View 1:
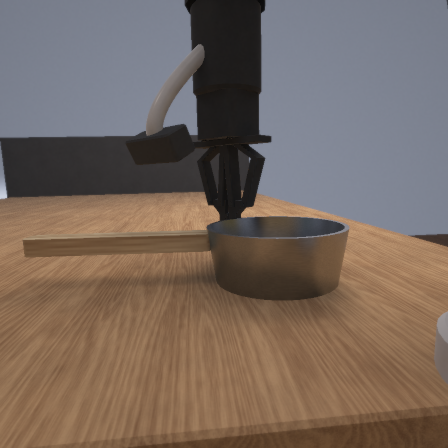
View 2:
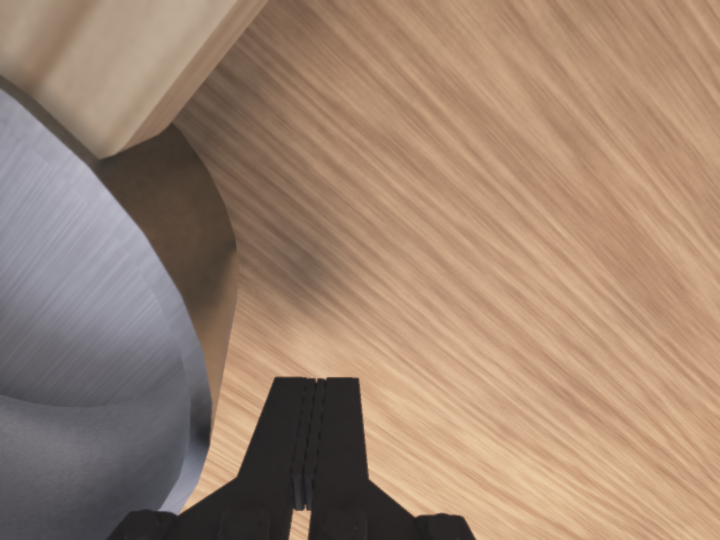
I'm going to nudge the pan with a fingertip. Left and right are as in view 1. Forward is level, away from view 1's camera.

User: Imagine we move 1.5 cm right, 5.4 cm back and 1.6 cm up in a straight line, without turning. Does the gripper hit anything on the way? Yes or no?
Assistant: Yes
